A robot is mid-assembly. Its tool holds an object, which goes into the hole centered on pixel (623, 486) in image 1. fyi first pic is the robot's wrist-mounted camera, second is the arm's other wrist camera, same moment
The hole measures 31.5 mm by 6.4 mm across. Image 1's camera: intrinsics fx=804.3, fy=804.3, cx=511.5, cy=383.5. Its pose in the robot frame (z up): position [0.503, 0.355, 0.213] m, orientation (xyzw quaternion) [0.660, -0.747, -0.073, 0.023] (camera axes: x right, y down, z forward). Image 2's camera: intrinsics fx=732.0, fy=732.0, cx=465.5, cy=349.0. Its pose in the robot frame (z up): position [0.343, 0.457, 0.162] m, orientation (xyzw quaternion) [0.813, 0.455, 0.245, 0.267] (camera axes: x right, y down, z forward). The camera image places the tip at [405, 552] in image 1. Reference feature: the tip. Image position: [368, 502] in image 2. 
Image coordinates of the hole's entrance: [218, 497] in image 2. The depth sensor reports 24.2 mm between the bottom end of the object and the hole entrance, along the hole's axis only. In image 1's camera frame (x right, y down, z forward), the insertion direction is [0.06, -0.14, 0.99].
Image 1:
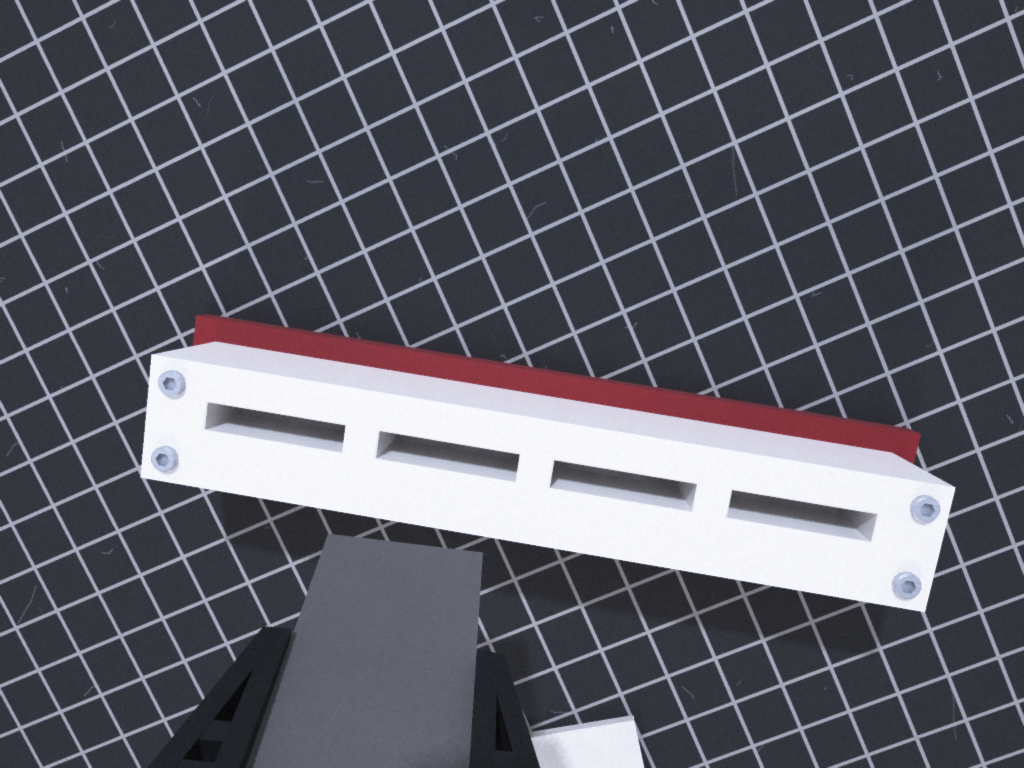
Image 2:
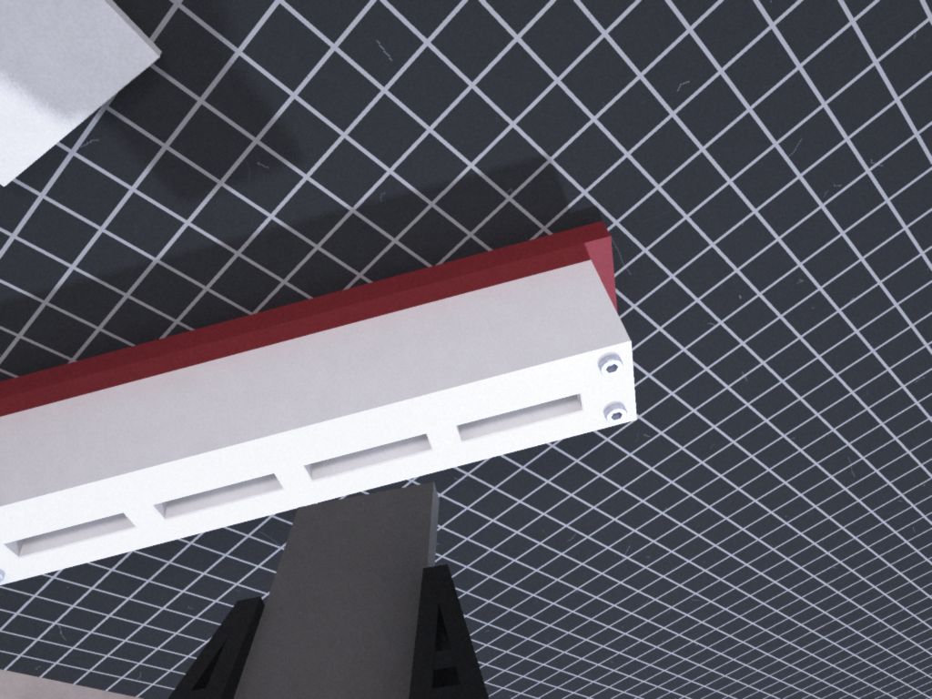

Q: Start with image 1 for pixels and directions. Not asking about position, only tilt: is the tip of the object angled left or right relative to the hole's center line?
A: left
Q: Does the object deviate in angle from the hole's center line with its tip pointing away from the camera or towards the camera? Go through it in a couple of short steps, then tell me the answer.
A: Tip at [405, 552]
30 mm back along its center line: [381, 669]
If it were straight, that would be at [368, 618]
The difference has a component of 52.8 px away from the camera
At about 5.92 px/mm, that's 52.8 / 5.92 = 8.9 mm
Its back end leans asin(8.9 / 30) = 17° that way, so its tip points towards the camera
=> towards
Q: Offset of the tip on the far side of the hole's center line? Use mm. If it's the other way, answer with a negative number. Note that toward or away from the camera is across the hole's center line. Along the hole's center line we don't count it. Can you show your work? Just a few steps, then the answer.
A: Image 1: tip at [405, 552], hole at [623, 486]
Image 2: tip at [368, 502], hole at [218, 497]
Let g be the gap along the axis, d the offset away from image 1's camera, and s the offset to the right in image 1
s ≈ -41.9 mm
In image 1 it looks 1.5 mm out along the axis: 0.27 g + 0.87 d + 0.41 s = 1.5
In image 2 it looks -0.4 mm out along the axis: 0.79 g - 0.54 d + 0.29 s = -0.4
Solving: g = 24.4 mm, d = 13.9 mm
=> 13.9
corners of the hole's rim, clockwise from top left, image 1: [554, 460], [697, 484], [692, 512], [549, 488]
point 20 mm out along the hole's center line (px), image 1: [630, 513]
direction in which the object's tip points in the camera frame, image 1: [0.01, -0.44, 0.90]
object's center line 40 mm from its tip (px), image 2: [337, 655]
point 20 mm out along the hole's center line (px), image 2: [210, 567]
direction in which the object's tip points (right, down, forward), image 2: [0.01, -0.44, 0.90]
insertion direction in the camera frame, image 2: [-0.16, -0.66, 0.74]
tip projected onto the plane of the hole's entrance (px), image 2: [362, 419]
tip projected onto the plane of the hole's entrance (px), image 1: [425, 514]
